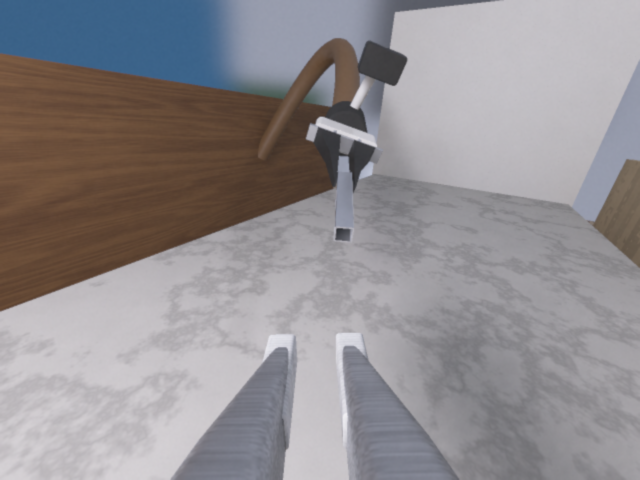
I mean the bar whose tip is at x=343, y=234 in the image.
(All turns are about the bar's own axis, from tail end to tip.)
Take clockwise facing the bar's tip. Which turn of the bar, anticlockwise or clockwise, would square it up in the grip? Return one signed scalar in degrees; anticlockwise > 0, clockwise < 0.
-15.2

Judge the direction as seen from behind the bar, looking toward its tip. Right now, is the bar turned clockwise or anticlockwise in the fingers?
Clockwise

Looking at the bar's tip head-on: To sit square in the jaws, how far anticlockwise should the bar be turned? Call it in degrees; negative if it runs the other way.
-15.2

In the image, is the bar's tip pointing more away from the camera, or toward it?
Toward

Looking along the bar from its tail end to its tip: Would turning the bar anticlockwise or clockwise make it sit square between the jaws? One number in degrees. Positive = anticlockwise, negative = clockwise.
15.2
